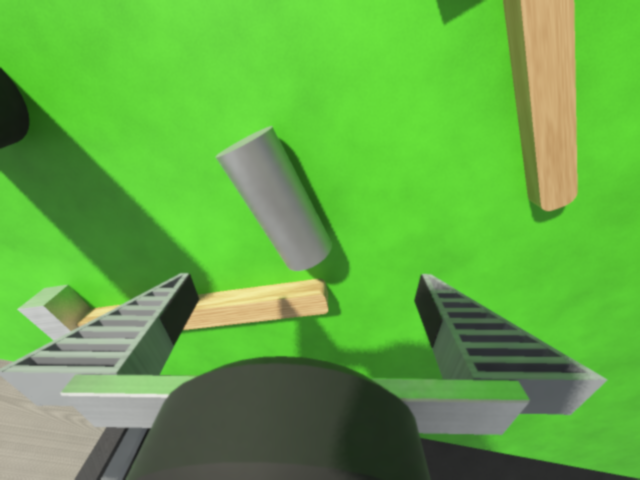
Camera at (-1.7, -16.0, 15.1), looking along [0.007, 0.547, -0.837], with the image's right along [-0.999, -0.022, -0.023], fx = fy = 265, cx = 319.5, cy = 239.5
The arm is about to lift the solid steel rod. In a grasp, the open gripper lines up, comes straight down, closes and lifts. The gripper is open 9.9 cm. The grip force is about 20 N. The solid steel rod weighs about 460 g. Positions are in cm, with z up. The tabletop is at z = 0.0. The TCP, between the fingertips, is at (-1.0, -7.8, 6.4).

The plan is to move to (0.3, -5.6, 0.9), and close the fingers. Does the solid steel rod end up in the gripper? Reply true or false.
false
